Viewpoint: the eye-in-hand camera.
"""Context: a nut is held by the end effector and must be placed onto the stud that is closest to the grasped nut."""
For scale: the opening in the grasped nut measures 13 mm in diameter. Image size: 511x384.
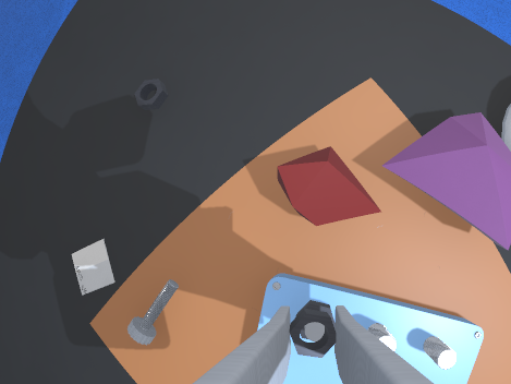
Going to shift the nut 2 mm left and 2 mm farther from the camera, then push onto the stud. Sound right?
Not yet. That move goes the wrong way. Swing the nut's tail end 8 degrees left, pivoting on its leading end. Move the nut 2 mm right and 2 mm farther from the camera. Then slide it straight on.
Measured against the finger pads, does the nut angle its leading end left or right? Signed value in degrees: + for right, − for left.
-8
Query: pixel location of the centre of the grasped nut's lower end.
[311, 329]
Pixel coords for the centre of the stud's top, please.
[316, 330]
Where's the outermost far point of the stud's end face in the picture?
[316, 342]
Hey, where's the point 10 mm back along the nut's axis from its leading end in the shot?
[314, 336]
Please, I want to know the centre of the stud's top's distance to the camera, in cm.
15.6 cm
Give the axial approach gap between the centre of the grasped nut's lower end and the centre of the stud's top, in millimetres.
4 mm
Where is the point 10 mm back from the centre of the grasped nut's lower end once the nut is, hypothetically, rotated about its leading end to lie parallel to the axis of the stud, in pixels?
[311, 335]
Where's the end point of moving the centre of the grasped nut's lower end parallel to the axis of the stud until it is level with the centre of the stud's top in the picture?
[311, 327]
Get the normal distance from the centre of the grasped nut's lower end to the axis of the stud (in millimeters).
3 mm
